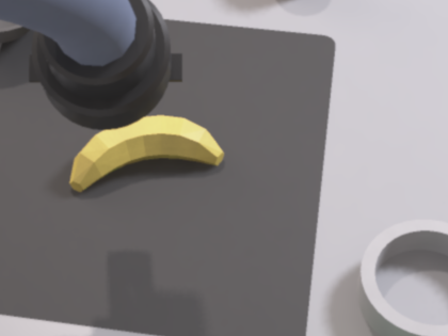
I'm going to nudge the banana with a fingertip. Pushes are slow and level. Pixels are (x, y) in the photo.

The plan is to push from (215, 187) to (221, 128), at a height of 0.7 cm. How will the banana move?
It slides, and turns counterclockwise by about 30° (seen from above).
